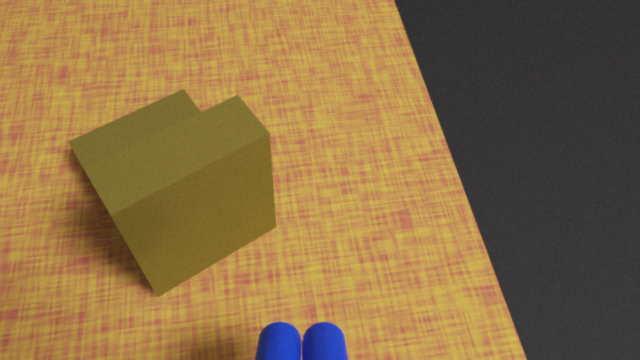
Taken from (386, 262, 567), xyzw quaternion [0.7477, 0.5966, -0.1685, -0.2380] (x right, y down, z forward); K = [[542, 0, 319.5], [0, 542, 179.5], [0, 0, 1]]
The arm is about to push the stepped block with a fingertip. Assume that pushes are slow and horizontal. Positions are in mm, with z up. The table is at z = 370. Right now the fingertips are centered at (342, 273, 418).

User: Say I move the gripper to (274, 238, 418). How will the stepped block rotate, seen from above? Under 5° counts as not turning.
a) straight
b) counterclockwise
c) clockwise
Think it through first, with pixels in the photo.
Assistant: The push goes from (301, 344) to (156, 168).
In the photo, it goes mostly up.
The center of mass is at (179, 186). Projected to the push's height, it's at (165, 143).
The push's line passes left of the center of mass.
Pushing up, left of the center of mass, turns it clockwise.
Answer: c

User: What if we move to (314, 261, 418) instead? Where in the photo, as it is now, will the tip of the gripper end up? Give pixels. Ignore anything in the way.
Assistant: (242, 261)
